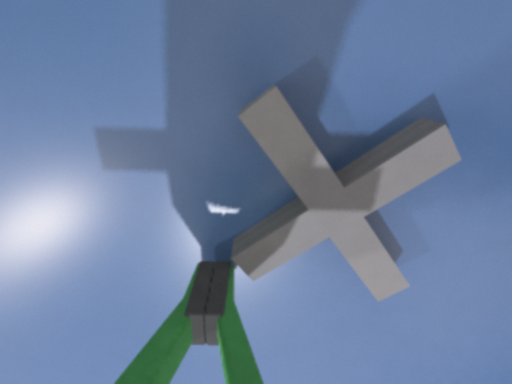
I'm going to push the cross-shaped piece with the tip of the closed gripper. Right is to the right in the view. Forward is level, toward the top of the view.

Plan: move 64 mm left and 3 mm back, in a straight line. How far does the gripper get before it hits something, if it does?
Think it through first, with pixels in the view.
Path of the gripper's tip: [216, 274] to [112, 278]
Height above the table: 10 mm to 10 mm
Nothing is in the way.
Answer: All the way

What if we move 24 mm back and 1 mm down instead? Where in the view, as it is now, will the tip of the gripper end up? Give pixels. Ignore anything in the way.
[218, 302]
